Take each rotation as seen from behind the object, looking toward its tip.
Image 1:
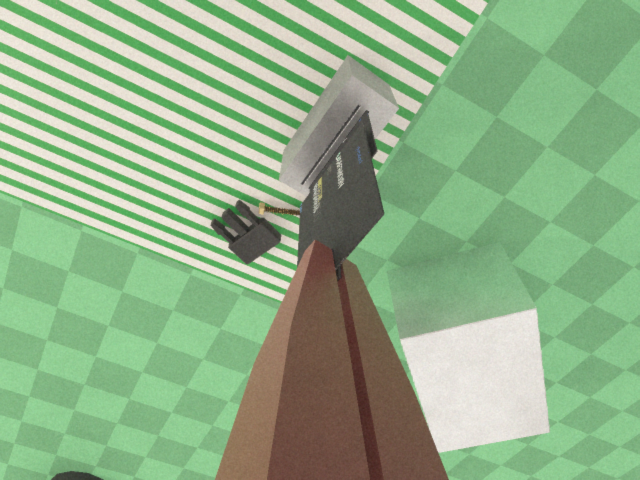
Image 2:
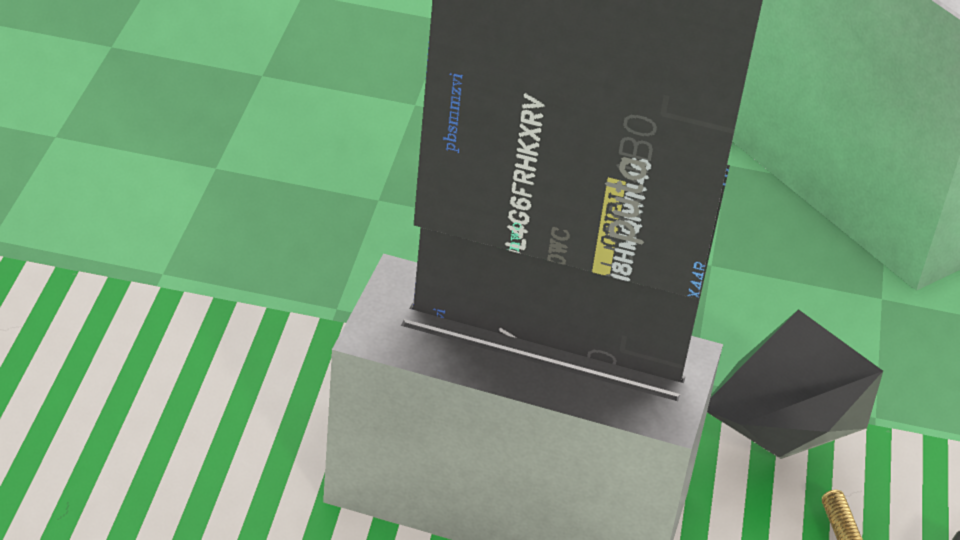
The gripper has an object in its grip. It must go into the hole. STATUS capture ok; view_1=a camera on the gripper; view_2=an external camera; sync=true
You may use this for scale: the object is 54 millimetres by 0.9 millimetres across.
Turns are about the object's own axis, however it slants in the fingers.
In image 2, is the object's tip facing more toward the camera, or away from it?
Away
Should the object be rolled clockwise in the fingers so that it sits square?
Yes
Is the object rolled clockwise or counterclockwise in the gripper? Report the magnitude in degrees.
3 degrees counterclockwise
